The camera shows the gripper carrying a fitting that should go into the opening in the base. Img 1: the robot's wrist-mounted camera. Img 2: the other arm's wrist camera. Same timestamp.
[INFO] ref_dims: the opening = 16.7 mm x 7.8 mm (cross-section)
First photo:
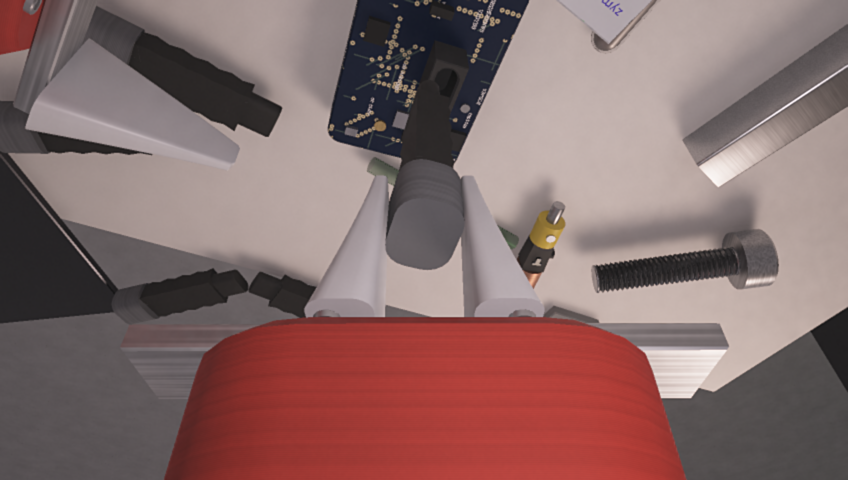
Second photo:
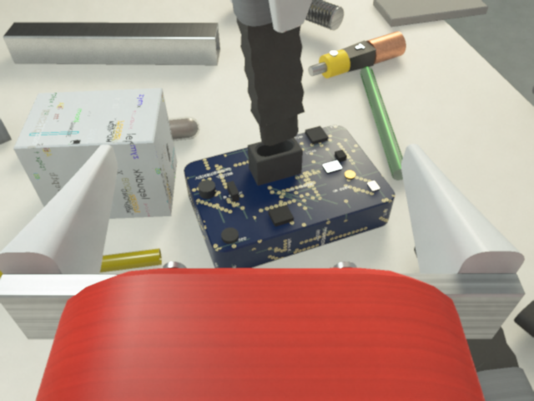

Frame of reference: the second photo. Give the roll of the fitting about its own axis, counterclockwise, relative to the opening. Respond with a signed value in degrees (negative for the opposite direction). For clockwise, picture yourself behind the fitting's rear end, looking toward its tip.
1

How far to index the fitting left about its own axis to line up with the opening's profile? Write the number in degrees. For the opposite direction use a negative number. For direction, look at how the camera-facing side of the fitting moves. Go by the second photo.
1

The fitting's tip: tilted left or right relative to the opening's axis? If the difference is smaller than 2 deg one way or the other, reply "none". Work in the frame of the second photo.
right

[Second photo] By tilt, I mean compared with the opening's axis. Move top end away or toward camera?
away

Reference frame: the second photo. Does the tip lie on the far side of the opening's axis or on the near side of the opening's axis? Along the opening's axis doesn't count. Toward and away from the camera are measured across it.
near side

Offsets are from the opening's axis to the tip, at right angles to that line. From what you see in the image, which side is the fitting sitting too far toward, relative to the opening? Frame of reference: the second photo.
The right

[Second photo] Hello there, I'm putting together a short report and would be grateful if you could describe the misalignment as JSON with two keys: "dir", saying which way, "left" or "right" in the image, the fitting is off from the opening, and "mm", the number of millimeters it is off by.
{"dir": "right", "mm": 2.0}

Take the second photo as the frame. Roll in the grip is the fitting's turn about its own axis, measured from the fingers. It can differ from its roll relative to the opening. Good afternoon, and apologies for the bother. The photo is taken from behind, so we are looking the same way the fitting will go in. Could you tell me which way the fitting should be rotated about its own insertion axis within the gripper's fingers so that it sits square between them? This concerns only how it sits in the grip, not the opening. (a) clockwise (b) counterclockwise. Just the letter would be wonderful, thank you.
b

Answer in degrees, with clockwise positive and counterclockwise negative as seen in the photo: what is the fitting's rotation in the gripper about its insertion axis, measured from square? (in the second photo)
+17°
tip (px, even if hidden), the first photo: x=424, y=101
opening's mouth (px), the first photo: x=442, y=90
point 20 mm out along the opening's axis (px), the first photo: x=444, y=121
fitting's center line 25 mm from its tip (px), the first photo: x=424, y=136
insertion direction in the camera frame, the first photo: [-0.02, -0.71, 0.71]
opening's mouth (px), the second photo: x=274, y=147
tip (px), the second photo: x=279, y=136
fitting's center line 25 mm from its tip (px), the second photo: x=275, y=88
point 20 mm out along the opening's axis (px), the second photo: x=275, y=109
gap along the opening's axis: 12.0 mm
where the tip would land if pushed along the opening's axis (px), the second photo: x=279, y=157
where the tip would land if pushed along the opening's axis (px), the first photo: x=424, y=83
